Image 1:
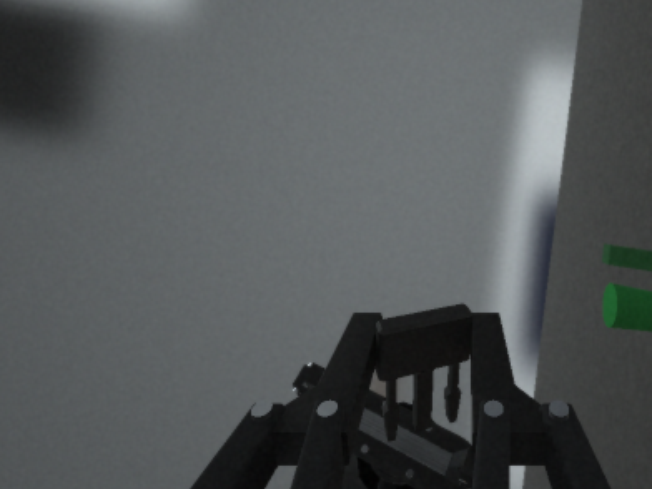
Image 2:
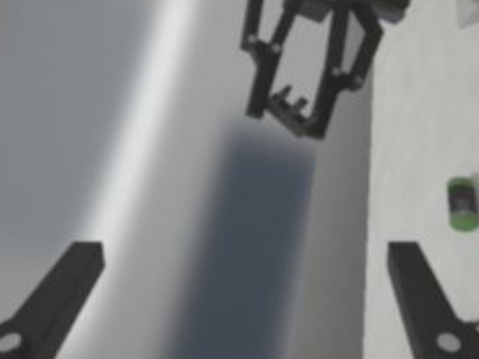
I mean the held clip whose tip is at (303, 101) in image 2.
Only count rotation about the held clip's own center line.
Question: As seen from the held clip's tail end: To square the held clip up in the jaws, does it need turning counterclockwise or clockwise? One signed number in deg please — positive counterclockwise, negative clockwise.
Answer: -23.4

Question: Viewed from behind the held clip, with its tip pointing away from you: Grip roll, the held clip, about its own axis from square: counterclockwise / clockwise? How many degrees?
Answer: Counterclockwise, 23.4°

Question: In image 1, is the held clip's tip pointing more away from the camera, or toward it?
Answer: Away
